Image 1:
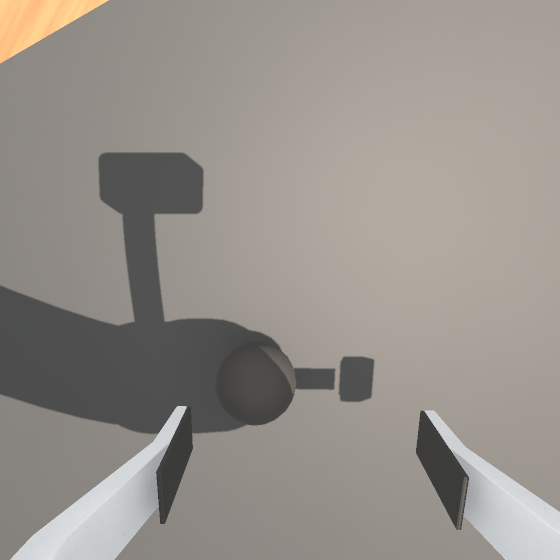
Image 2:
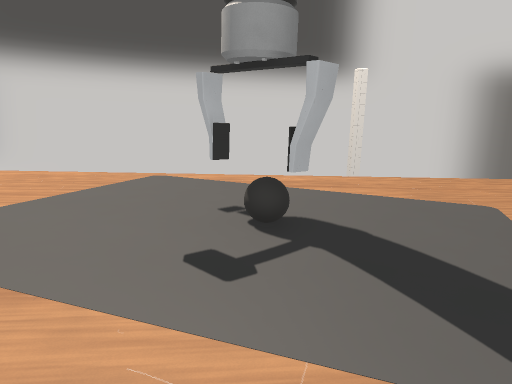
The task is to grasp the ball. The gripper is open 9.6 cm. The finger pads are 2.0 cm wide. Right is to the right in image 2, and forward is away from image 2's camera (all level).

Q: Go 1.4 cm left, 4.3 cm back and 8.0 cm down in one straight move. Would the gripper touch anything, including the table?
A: Yes
